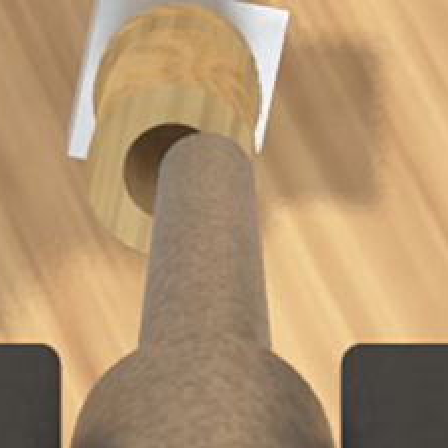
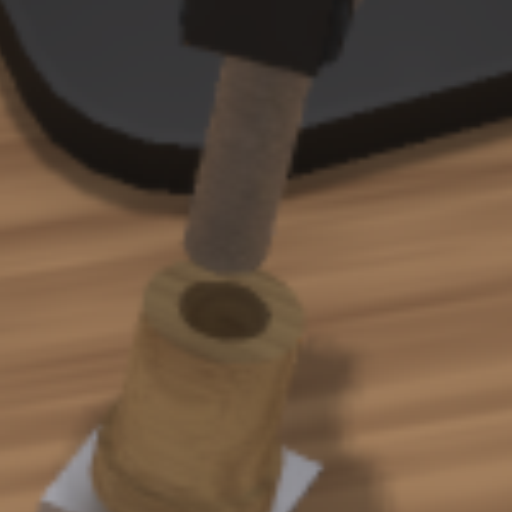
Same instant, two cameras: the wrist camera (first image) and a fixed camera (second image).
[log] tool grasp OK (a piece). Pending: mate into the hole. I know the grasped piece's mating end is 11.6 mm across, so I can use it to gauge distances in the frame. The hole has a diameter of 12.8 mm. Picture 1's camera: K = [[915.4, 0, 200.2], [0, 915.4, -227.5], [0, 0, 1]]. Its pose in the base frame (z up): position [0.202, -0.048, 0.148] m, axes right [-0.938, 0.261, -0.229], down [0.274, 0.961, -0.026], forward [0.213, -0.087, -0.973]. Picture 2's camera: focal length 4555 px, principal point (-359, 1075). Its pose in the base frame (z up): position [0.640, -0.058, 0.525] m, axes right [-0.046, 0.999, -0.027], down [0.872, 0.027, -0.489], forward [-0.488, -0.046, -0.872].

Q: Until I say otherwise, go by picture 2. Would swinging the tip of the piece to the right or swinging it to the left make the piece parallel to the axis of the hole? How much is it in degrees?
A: 0 degrees
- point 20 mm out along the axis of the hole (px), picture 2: (252, 193)
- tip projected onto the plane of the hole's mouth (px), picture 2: (215, 287)
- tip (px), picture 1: (206, 180)
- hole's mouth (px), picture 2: (224, 310)
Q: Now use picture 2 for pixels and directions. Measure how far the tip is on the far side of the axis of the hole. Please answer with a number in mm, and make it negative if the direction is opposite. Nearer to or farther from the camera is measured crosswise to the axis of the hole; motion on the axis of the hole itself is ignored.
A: 4.5
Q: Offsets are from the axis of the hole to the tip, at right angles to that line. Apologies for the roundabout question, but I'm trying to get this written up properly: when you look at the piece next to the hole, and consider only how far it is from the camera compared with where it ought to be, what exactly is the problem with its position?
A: It's too far from the camera
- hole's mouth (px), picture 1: (172, 171)
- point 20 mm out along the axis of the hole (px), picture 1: (166, 257)
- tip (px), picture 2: (225, 247)
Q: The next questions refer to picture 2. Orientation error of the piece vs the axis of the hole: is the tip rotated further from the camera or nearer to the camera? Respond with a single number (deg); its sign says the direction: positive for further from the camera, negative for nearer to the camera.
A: 1
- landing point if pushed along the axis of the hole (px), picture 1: (206, 154)
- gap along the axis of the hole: 7.0 mm
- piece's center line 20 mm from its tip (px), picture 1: (205, 274)
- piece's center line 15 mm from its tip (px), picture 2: (246, 158)
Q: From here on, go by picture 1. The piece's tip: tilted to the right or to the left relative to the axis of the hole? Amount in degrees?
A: right, 1 degree
